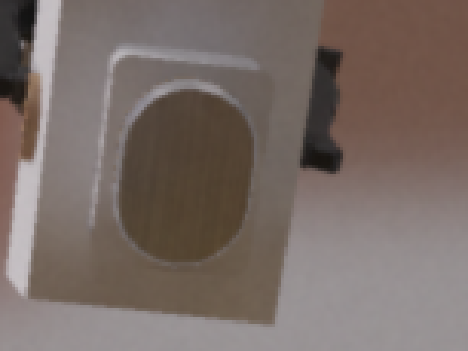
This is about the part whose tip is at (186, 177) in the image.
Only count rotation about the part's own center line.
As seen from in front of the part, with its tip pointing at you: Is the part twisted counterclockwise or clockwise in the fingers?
counterclockwise
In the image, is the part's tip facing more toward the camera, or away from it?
toward
